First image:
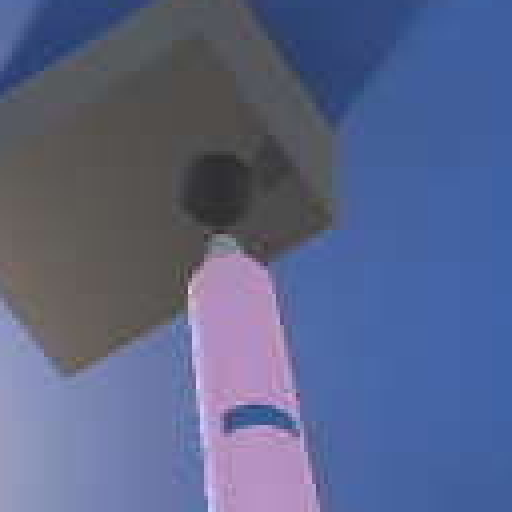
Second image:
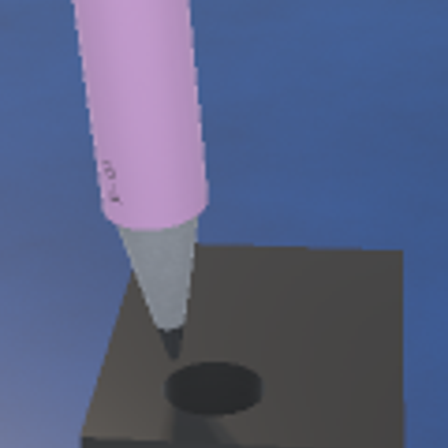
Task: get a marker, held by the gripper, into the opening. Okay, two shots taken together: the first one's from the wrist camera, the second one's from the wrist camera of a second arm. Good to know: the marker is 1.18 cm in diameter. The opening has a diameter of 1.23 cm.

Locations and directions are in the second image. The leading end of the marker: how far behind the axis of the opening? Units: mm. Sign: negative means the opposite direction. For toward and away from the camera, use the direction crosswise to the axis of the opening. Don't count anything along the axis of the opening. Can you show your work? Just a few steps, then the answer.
The second image: leading end at (174,357), opening at (213,388)
The first image: leading end at (221,230), opening at (217,189)
Let g be the gap along the axis, d the offset away from the second image's camera, and s the offset to the right in the second image
s ≈ -4.7 mm
In the second image it looks 3.7 mm out along the axis: 0.85 g + 0.52 d + 0.01 s = 3.7
In the first image it looks 1.4 mm across the axis (right is positive): -0.66 d - 0.75 s = 1.4
Solving: g = 2.4 mm, d = 3.2 mm
So: 3.2
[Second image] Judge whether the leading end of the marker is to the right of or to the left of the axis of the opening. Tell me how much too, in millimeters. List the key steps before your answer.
Leading end at (174,357), opening at (213,388)
Gap along the axis ≈ 2.4 mm
Pushed straight in, it lands at (174,375)
Its miss has a component of 39.0 px to the left
Scale that way ≈ 8.36 px/mm
Offset = 39.0 / 8.36 = 4.7 mm
So: Left, 4.7 mm
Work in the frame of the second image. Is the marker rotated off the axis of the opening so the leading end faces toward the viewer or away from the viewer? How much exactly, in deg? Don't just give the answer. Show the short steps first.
If it were straight, the marker would be seen about 60° from end-on
It's seen about 55° from end-on
Its rear end leans 60 - 55 = 5° toward the viewer, so its leading end points away from the viewer
So: Away, 5 degrees
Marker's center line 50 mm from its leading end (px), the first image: (246,397)
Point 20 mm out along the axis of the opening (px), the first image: (209,245)
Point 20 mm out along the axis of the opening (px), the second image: (212,236)
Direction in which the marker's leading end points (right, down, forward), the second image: [0.11, 0.81, 0.58]
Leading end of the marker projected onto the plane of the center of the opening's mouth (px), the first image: (222,223)
